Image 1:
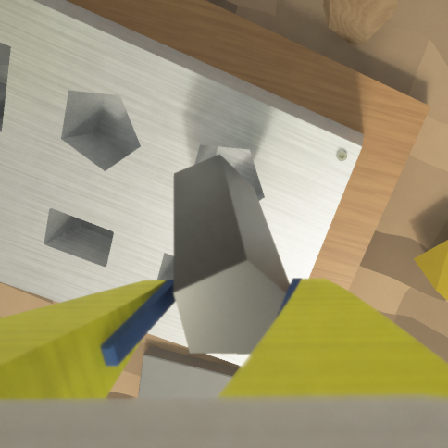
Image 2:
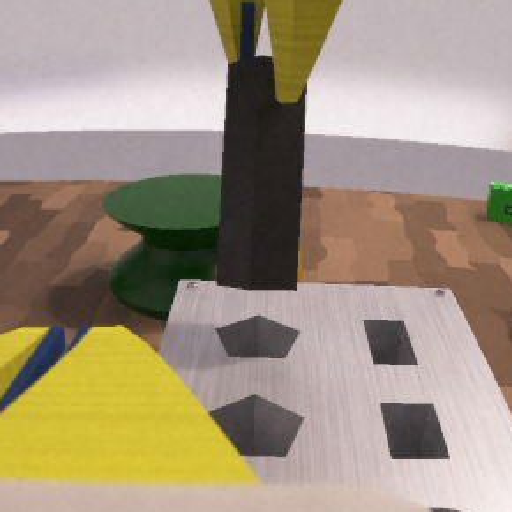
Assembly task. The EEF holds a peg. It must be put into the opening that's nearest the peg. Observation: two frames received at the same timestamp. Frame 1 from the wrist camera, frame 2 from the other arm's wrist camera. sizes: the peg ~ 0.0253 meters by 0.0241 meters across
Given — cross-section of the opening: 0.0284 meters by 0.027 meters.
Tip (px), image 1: [213, 192]
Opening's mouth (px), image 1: [225, 181]
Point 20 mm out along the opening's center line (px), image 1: [208, 193]
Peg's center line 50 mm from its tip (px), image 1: [227, 267]
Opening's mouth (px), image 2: [257, 337]
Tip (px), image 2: [258, 287]
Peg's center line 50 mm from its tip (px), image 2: [266, 128]
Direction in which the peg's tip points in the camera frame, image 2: [-0.05, 0.99, 0.16]
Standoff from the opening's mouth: 18 mm
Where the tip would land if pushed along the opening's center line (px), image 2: [257, 335]
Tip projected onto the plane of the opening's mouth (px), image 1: [228, 182]
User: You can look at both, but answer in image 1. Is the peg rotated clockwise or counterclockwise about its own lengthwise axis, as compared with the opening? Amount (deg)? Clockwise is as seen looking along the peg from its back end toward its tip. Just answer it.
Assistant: Counterclockwise, 24.1°
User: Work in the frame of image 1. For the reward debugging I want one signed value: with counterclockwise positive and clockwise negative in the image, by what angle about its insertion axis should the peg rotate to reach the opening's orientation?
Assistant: -24.1°
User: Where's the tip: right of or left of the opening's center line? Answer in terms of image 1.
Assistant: Right
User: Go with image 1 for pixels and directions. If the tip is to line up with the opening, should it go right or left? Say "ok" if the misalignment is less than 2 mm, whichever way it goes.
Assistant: ok
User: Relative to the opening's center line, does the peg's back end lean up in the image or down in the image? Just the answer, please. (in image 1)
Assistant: Down
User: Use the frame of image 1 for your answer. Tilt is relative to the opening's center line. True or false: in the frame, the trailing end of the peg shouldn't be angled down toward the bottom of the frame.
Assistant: True
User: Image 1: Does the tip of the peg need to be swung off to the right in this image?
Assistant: Yes.
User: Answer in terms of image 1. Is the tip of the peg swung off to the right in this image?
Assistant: No.
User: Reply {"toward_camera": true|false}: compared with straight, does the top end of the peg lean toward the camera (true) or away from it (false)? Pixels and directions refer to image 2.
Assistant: {"toward_camera": false}
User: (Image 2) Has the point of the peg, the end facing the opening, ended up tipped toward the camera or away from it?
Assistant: Toward the camera
